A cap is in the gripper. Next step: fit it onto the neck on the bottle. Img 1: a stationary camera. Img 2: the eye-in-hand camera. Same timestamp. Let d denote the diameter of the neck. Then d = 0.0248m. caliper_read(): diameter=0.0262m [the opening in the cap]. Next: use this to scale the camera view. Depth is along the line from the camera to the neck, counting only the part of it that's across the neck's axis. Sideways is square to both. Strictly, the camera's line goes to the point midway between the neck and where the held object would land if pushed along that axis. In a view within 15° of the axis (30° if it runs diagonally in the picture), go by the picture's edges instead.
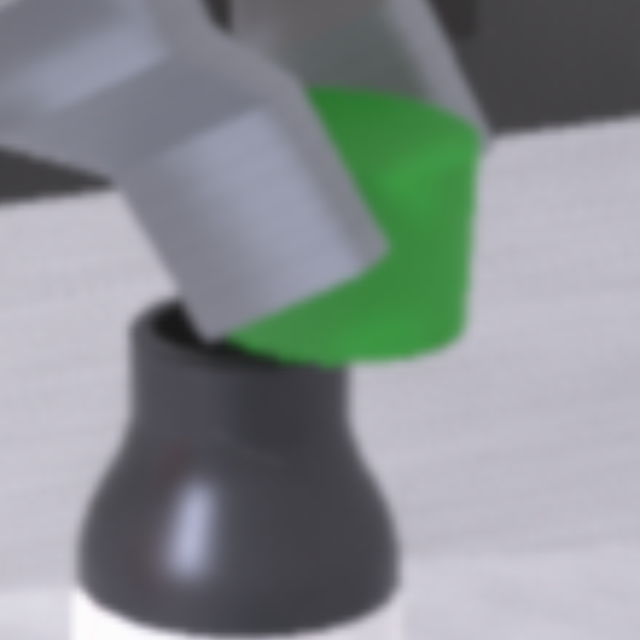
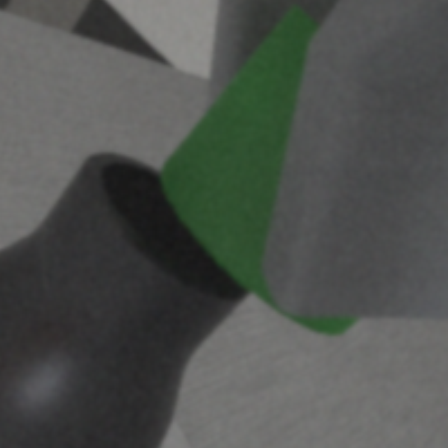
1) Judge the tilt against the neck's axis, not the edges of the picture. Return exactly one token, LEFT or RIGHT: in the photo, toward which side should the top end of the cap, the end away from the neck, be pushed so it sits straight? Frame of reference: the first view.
LEFT
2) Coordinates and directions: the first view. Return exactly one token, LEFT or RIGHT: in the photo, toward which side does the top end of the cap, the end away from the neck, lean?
RIGHT
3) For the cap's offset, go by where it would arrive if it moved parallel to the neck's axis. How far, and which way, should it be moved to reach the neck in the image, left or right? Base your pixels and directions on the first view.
10 mm left
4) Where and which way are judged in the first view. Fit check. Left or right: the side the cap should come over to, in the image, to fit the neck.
Left
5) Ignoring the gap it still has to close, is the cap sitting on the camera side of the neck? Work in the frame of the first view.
Yes
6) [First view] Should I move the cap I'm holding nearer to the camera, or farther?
I should move it farther.
